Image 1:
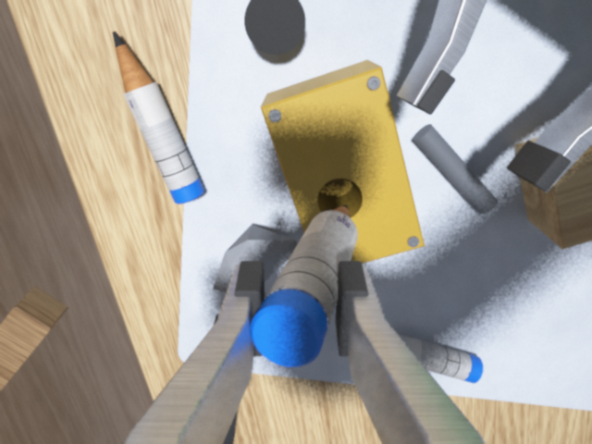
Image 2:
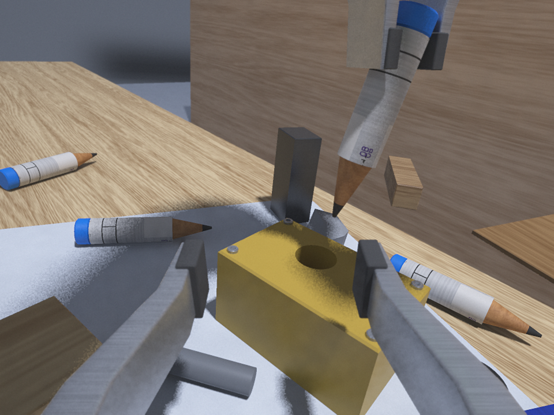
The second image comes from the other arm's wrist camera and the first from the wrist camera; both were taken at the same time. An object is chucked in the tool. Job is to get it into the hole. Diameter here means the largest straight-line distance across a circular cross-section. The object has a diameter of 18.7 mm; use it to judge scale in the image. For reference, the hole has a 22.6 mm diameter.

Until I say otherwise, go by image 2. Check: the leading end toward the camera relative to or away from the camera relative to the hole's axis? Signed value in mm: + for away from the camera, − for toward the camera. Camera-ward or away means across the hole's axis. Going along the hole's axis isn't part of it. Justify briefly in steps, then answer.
Image 2: leading end at (333, 216), hole at (316, 256)
Image 1: leading end at (345, 206), hole at (340, 200)
Let g be the gap along the axis, d the offset away from image 2's camera, and s the offset to the right in image 2
s ≈ 5.2 mm
In image 2 it looks 20.6 mm out along the axis: 0.84 g + 0.55 d - 0.01 s = 20.6
In image 1 it looks 1.6 mm across the axis (right is positive): -0.84 d - 0.54 s = 1.6
Solving: g = 28.0 mm, d = -5.2 mm
=> -5.2
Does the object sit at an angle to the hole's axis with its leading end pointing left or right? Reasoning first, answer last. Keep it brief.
Leading end at (333, 216)
50 mm back along its center line: (373, 116)
If it were straight, that would be at (353, 114)
The difference has a component of 21.4 px right
At about 2.33 px/mm, that's 21.4 / 2.33 = 9.2 mm
Its tail end leans asin(9.2 / 50) = 11° that way, so its leading end points left
=> left
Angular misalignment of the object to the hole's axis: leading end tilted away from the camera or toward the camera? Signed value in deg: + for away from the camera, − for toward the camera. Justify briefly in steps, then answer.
If it were straight, the object would be seen about 63° from end-on
It's seen about 73° from end-on
Its tail end leans 73 - 63 = 10° away from the camera, so its leading end points toward the camera
=> -10
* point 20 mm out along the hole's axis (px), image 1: (343, 215)
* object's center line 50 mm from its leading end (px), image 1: (321, 258)
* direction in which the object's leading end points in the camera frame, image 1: [0.26, -0.38, 0.89]
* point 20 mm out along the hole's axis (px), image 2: (321, 224)
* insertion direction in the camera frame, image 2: [-0.10, 0.89, 0.45]
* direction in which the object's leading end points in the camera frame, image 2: [-0.31, 0.90, 0.32]
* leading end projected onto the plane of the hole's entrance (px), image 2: (324, 264)
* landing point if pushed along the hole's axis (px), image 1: (340, 185)
